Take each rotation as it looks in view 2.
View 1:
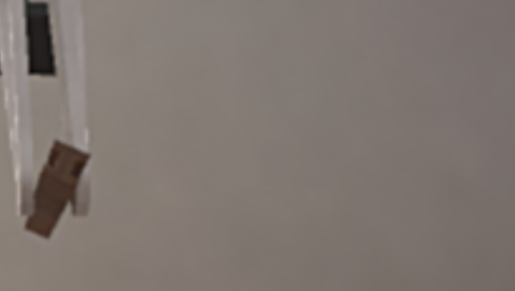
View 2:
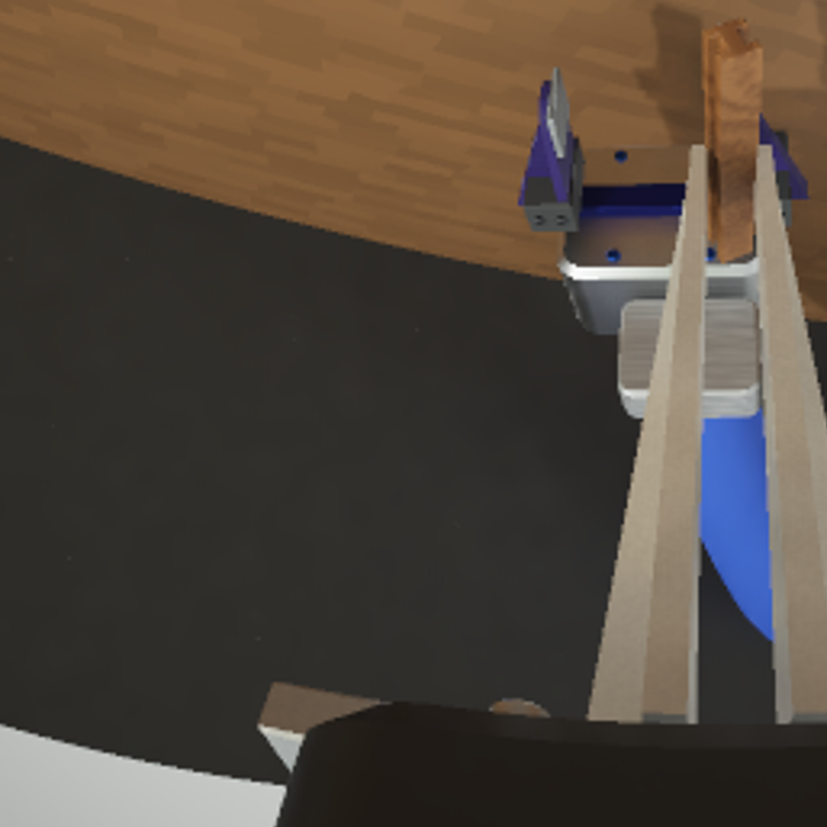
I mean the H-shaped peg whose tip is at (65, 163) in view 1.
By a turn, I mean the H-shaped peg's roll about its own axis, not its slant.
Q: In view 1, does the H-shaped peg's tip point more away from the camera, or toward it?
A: Toward

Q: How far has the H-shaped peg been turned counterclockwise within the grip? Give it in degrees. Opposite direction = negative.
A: 24.1

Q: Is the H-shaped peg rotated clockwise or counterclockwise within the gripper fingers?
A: Counterclockwise
